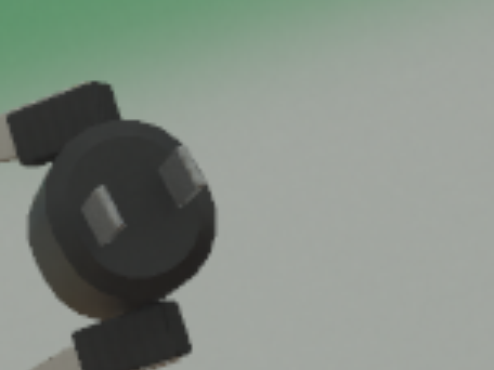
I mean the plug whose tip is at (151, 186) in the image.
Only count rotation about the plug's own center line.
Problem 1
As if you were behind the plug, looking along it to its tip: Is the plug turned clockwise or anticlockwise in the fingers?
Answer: Clockwise

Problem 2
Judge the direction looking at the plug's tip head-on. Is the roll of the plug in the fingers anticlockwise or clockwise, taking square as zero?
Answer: Anticlockwise
